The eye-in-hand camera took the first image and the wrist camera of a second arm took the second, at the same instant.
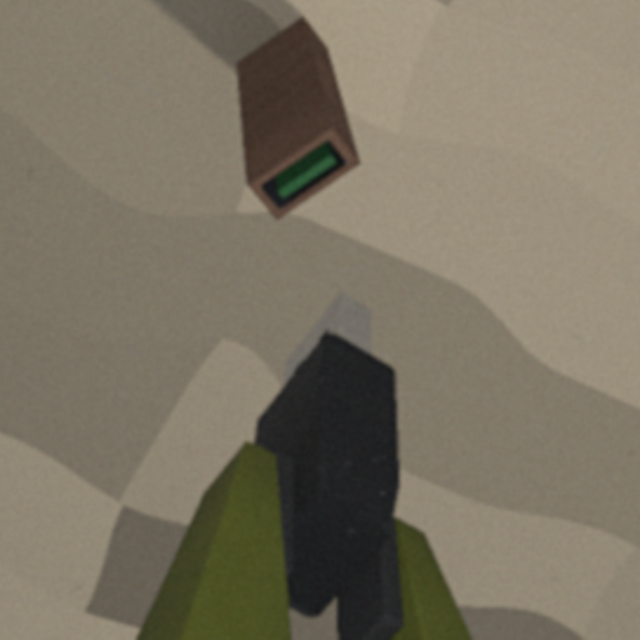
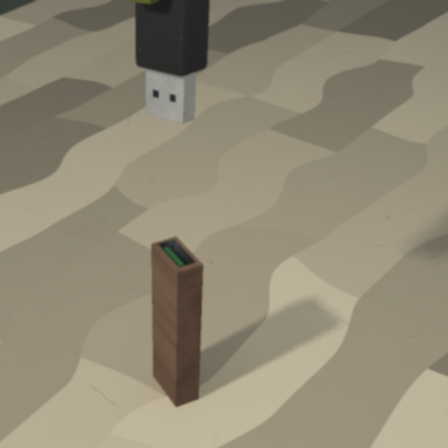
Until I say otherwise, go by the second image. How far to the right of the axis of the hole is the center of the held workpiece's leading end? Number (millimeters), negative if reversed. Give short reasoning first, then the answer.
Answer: Tip at (170, 116), hole at (176, 252)
Gap along the axis ≈ 39.9 mm
Pushed straight in, it lands at (169, 251)
Its miss has a component of 7.1 px to the left
Scale that way ≈ 3.7 px/mm
Offset = 7.1 / 3.7 = 1.9 mm
=> -1.9
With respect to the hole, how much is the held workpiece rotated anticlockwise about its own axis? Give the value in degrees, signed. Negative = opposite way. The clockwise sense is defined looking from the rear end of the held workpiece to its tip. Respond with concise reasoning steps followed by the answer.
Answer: Across its tip, its midline runs from (151, 111) to (189, 122)
Matched to the hole, that would run from (158, 109) to (182, 124)
So it's rolled about 21° anticlockwise
=> 21
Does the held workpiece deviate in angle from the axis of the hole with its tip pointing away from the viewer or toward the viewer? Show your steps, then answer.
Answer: Tip at (170, 116)
20 mm back along its center line: (171, 32)
If it were straight, that would be at (170, 35)
The difference has a component of 3.9 px away from the viewer
At about 1.6 px/mm, that's 3.9 / 1.6 = 2.4 mm
Its rear end leans asin(2.4 / 20) = 7° that way, so its tip points toward the viewer
=> Toward
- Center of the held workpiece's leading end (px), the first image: (328, 335)
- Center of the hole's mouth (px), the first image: (303, 174)
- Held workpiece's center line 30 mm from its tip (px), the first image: (320, 507)
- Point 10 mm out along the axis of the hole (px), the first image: (309, 205)
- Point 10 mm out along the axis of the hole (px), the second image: (177, 221)
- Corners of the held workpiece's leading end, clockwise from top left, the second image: (145, 114), (157, 109), (195, 119), (183, 124)
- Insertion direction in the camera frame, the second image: [0.07, 0.79, 0.61]
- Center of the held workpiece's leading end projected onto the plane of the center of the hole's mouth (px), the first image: (302, 186)
